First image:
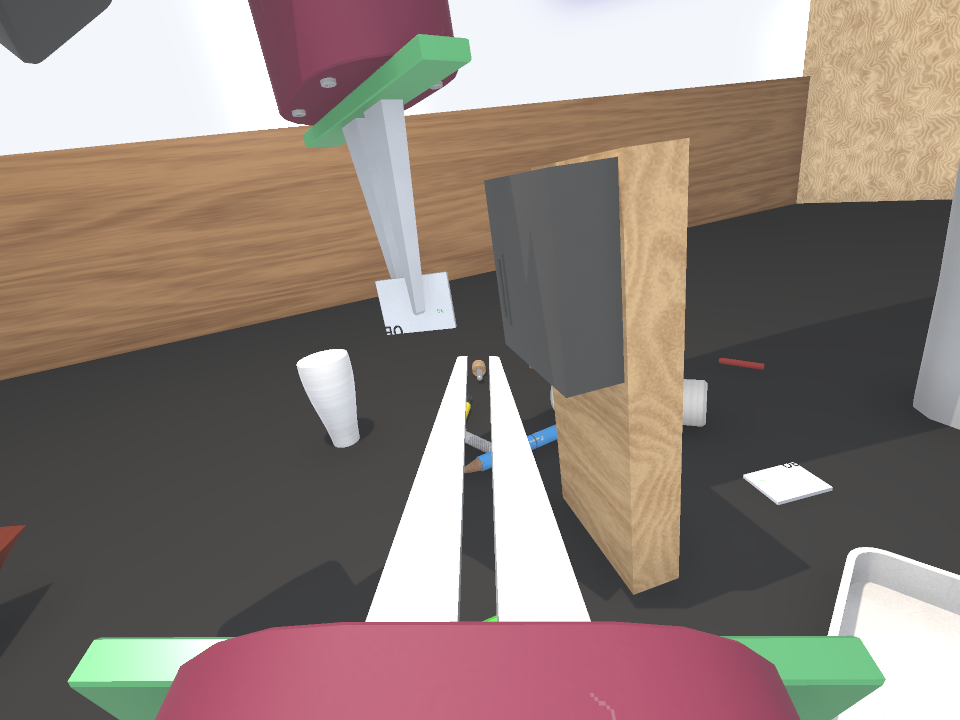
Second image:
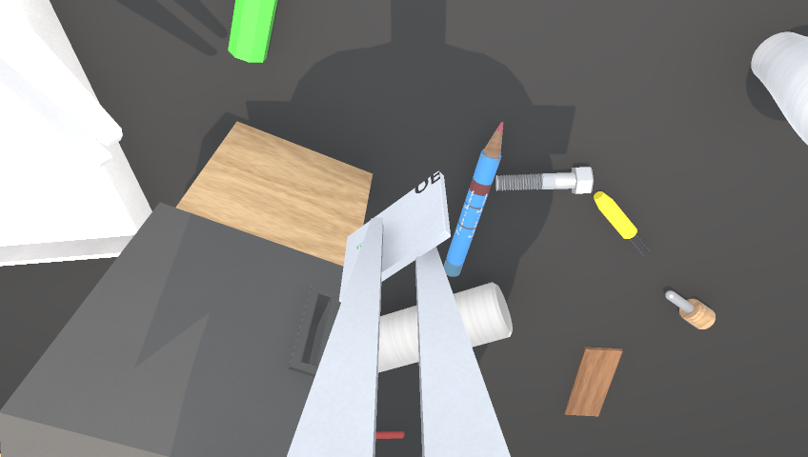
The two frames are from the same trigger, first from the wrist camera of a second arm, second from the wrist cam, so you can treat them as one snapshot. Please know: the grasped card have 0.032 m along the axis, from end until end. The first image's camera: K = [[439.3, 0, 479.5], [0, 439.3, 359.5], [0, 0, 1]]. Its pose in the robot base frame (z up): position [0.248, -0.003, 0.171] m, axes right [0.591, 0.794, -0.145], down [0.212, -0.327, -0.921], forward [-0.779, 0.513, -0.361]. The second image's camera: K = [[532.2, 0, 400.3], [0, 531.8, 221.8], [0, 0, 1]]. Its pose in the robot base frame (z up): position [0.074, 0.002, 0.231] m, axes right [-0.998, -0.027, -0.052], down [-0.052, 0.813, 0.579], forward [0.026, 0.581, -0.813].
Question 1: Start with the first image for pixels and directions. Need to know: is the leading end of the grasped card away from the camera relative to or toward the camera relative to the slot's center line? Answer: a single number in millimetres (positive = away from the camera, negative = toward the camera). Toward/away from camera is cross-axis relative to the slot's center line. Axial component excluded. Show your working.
The first image: leading end at (451, 300), slot at (502, 289)
The second image: leading end at (345, 269), slot at (317, 326)
Let g be the gap along the axis, d the offset away from the first image's camera, and s the offset downward in the first image
s ≈ 0.2 mm
In the first image it looks 22.0 mm out along the axis: 0.96 g + 0.28 d = 22.0
In the second image it looks 0.2 mm across the axis (right is positive): 0.93 d - 0.38 s = 0.2
Solving: g = 22.8 mm, d = 0.3 mm
Answer: 0.3
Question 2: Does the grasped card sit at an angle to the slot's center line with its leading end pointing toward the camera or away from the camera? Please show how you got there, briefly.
If it were straight, the grasped card would be seen about 81° from end-on
It's seen about 106° from end-on
Its back end leans 106 - 81 = 25° away from the camera, so its leading end points toward the camera
Answer: Toward
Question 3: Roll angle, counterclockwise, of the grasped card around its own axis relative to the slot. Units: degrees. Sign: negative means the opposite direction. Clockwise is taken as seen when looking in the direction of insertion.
3
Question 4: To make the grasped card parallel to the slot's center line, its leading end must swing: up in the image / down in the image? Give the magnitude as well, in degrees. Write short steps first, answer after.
Leading end at (451, 300)
30 mm back along its center line: (386, 307)
If it were straight, that would be at (380, 314)
The difference has a component of 5.9 px up in the image
At about 2.38 px/mm, that's 5.9 / 2.38 = 2.5 mm
Its back end leans asin(2.5 / 30) = 5° that way, so its leading end points down in the image
Answer: Up, 5 deg
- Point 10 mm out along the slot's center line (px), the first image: (480, 293)
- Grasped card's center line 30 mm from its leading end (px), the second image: (437, 205)
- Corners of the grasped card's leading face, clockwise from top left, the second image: (346, 237), (352, 241), (344, 306), (338, 301)
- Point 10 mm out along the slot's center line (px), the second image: (328, 302)
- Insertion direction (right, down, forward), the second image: [-0.39, 0.74, 0.55]
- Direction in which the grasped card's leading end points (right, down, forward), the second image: [-0.75, 0.53, 0.40]
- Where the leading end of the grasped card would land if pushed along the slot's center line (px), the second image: (318, 326)
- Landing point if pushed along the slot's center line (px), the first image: (502, 289)
